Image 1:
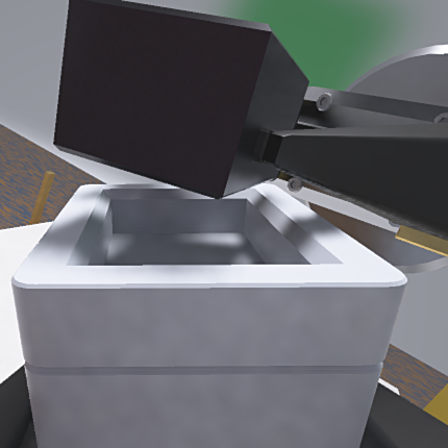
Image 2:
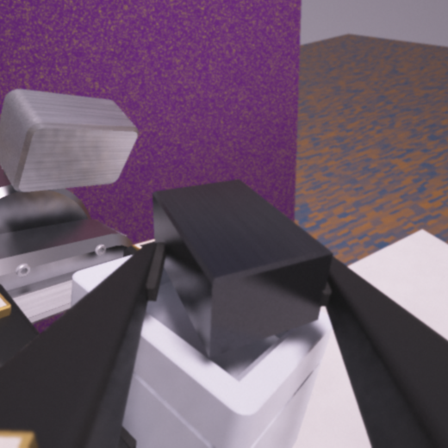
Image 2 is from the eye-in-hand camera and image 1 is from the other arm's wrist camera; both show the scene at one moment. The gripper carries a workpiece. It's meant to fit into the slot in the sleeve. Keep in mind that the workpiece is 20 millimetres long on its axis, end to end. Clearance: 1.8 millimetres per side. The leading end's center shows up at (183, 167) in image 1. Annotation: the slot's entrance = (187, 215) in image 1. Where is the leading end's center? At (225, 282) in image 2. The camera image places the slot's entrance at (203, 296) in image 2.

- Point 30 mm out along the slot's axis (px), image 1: (195, 14)
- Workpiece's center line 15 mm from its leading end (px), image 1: (205, 77)
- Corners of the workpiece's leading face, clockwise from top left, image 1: (59, 150), (163, 149), (271, 180), (217, 199)
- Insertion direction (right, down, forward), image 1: [0.01, 0.90, 0.44]
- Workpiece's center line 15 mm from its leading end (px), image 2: (228, 234)
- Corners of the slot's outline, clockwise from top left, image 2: (109, 277), (183, 252), (299, 315), (236, 371)
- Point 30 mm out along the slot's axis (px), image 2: (222, 195)
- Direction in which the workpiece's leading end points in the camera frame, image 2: [-0.03, 0.90, 0.44]
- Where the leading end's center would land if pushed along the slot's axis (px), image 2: (220, 305)
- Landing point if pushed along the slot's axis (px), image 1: (182, 207)
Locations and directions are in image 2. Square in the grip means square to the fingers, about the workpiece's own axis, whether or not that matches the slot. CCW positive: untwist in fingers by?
-24°
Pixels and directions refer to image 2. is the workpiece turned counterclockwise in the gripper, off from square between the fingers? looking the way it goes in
yes
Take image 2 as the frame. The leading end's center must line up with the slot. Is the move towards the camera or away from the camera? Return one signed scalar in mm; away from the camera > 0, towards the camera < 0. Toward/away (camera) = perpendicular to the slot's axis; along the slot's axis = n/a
2.6
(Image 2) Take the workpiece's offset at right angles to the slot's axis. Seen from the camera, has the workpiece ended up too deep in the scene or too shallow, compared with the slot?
Too shallow
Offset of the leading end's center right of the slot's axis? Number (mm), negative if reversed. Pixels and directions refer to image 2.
5.2
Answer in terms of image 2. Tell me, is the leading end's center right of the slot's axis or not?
Yes
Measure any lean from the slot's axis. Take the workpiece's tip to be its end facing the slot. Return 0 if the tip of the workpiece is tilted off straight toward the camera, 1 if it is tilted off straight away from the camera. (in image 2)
1
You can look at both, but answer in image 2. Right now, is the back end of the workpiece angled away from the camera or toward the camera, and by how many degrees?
Toward the camera, 11 degrees
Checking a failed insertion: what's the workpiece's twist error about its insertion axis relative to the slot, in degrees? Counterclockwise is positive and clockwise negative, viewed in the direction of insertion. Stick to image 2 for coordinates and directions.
-26°
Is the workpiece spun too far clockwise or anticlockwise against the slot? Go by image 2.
clockwise
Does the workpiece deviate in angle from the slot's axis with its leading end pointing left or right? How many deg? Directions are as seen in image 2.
7 deg right
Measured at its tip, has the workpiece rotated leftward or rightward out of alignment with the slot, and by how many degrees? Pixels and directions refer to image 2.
Rightward, 7°
